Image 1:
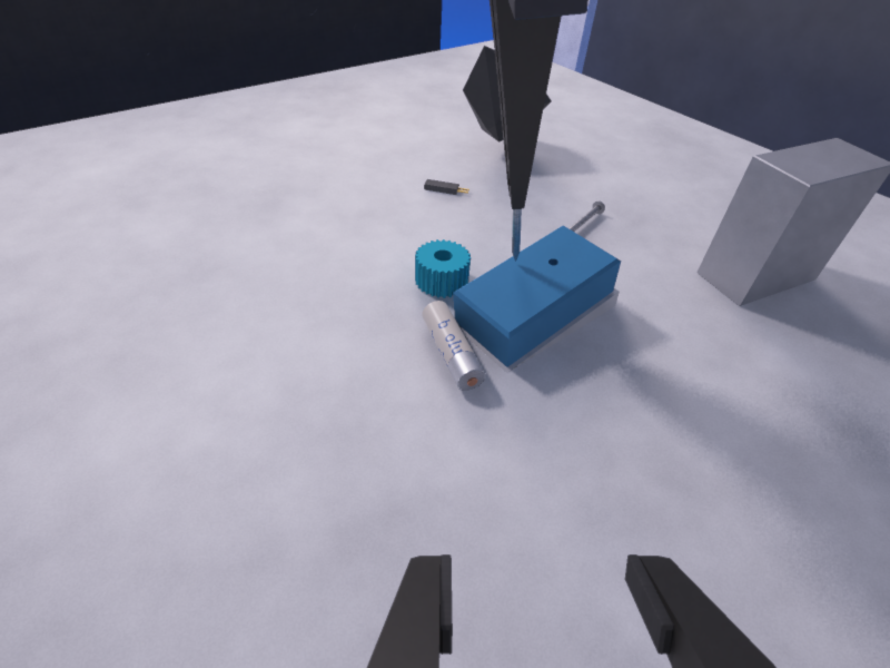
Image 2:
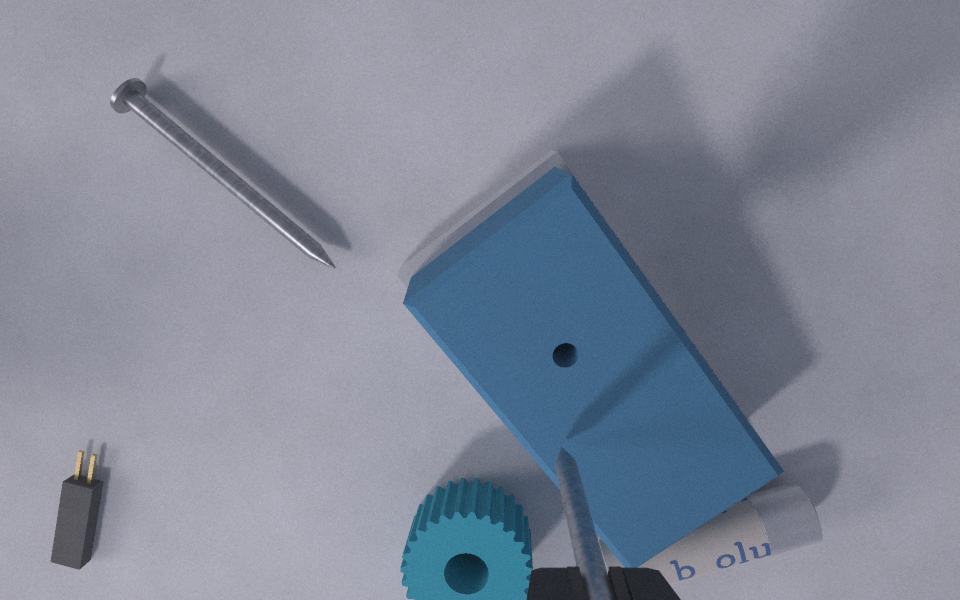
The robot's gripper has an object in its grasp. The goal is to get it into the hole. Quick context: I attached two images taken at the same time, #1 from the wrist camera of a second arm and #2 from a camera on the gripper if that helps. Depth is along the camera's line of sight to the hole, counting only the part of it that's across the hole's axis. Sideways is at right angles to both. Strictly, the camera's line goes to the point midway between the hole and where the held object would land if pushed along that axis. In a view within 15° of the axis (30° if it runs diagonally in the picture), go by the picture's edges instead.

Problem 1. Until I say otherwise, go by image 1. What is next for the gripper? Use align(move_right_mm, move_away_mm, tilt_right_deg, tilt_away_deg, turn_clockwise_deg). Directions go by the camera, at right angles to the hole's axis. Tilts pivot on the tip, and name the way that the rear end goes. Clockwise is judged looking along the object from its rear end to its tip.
align(19.1, 3.5, 1, -2, 0)
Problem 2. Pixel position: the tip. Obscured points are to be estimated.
(515, 261)
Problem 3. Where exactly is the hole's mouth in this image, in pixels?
(553, 262)
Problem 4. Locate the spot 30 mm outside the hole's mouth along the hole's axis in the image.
(559, 213)
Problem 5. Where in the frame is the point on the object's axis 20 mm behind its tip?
(516, 229)
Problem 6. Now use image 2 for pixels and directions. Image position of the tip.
(562, 448)
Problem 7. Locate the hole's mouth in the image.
(565, 355)
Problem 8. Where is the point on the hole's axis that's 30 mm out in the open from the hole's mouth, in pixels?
(598, 425)
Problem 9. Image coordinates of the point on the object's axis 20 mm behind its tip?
(576, 507)
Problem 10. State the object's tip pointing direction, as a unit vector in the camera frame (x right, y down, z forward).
[0.00, -0.29, 0.96]
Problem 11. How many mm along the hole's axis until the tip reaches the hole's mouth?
1.8 mm
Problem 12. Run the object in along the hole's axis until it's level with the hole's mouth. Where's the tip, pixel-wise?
(560, 444)
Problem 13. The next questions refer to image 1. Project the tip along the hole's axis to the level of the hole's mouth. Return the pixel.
(515, 263)
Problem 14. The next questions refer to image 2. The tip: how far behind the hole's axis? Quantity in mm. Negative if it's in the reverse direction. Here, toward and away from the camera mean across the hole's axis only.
18.0
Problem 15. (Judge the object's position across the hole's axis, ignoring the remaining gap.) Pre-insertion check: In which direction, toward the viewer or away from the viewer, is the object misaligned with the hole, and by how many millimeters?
Away from the viewer, 18.0 mm
